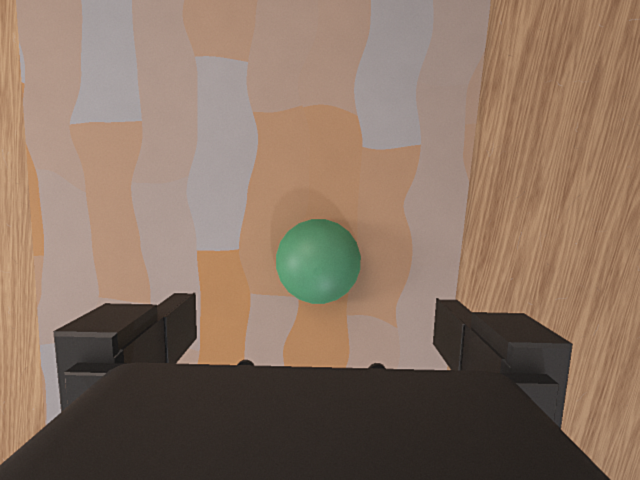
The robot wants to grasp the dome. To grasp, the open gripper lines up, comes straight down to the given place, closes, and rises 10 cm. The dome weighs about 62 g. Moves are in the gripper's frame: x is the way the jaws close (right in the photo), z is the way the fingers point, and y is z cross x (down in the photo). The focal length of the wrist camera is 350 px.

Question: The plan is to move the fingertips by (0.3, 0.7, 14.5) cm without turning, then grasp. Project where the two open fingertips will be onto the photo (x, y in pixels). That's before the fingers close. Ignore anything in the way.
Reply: (260, 260) and (382, 263)

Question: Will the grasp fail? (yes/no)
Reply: no
